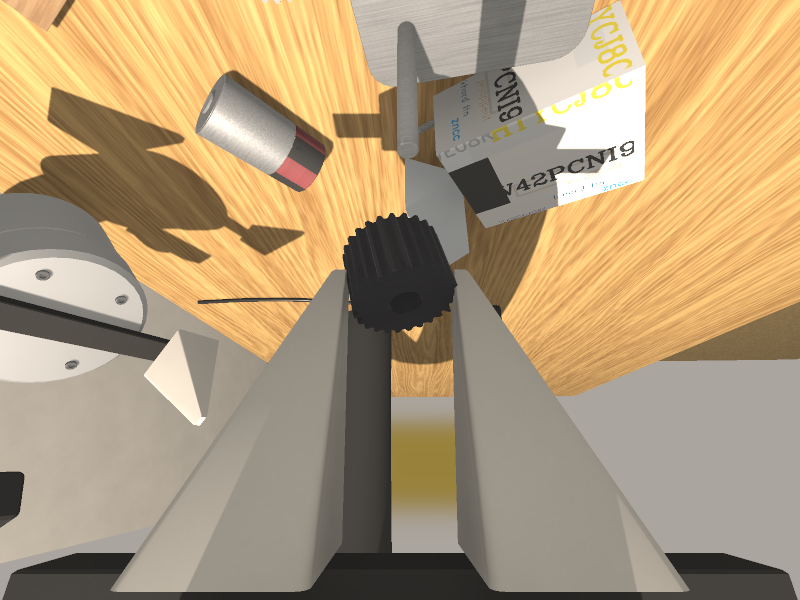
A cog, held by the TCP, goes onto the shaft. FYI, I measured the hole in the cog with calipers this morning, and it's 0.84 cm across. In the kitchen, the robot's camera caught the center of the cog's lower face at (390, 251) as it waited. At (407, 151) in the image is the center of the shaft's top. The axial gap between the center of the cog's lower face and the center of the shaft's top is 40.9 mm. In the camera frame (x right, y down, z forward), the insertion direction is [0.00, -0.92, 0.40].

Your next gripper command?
Swing the cog's rear end 12.7° left and 13.4° farther from the camera, pivoting on its leading end. Move the cog 5.0 mm right and 5.5 mm farther from the camera. Then guide it straight on.
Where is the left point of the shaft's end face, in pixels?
(398, 151)
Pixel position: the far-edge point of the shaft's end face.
(407, 158)
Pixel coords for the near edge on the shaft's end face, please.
(407, 143)
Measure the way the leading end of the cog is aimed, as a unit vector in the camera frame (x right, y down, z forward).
[-0.22, -0.78, 0.58]
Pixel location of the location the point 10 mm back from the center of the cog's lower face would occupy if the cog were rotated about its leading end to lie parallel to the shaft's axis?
(390, 284)
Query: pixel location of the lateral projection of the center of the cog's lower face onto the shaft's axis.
(409, 261)
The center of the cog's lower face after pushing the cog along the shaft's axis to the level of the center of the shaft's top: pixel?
(392, 137)
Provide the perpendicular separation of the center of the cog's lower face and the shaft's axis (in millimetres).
7.4
